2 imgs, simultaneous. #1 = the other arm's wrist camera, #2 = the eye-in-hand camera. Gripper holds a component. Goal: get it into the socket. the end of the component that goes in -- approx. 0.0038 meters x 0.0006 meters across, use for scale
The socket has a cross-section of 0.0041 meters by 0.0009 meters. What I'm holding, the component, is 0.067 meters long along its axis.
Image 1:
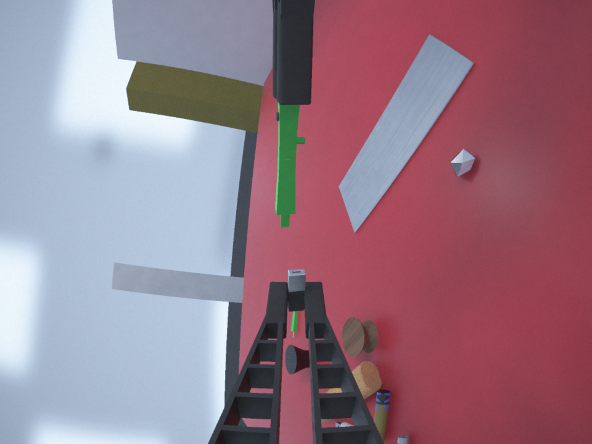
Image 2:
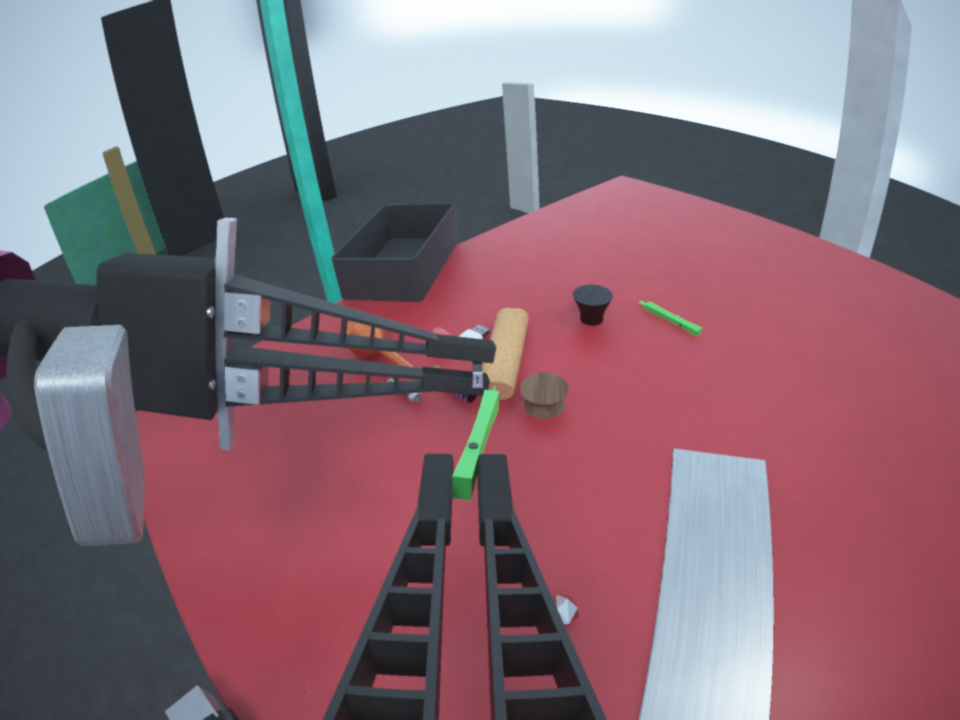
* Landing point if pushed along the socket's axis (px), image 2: (492, 371)
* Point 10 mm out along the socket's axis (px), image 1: (297, 253)
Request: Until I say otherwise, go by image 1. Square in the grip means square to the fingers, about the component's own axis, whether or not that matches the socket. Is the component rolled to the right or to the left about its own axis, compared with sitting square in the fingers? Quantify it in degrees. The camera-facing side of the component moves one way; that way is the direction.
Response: Unclear from this view: somewhere between 13.0° left and 15.0° right. A closer look or another angle would help.
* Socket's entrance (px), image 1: (296, 271)
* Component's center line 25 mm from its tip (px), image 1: (286, 176)
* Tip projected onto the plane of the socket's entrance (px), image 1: (284, 263)
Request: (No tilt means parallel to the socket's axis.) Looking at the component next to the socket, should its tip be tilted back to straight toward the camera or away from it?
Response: Its tip should be tilted back toward the camera.
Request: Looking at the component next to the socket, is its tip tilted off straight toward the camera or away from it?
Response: Its tip is tilted off away from the camera.
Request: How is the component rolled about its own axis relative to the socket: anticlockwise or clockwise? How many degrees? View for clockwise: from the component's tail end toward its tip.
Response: Hard to tell from this view: somewhere between 15.0° clockwise and 13.0° anticlockwise. A closer look or another angle would help.
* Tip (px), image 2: (494, 390)
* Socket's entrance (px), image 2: (477, 380)
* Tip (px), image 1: (284, 226)
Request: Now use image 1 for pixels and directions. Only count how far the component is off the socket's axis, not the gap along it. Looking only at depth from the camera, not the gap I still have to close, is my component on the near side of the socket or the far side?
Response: It's on the far side.
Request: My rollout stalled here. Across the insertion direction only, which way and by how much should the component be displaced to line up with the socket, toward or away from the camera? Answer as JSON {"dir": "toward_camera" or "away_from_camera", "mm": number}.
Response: {"dir": "toward_camera", "mm": 5.7}
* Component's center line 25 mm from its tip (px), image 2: (485, 419)
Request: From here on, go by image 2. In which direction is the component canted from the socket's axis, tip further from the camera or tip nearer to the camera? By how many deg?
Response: 1.2° further
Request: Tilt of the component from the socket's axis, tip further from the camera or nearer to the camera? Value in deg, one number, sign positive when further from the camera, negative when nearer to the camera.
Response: 1.2
